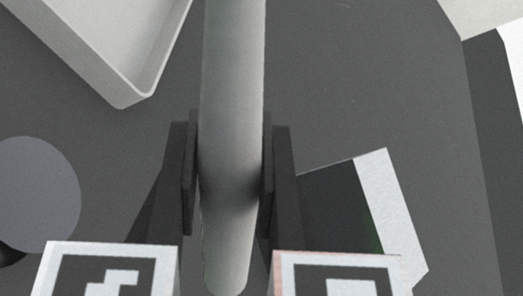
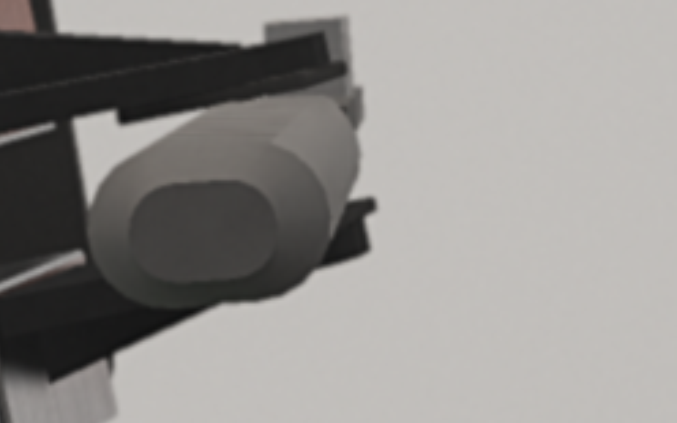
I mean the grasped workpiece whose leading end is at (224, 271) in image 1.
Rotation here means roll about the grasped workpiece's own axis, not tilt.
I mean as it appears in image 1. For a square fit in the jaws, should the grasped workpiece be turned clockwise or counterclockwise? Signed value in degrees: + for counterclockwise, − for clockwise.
-8

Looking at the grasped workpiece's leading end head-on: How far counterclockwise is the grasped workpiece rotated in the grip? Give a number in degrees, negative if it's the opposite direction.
-8

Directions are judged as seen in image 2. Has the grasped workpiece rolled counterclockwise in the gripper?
No

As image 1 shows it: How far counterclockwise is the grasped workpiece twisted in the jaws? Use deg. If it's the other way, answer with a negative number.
8
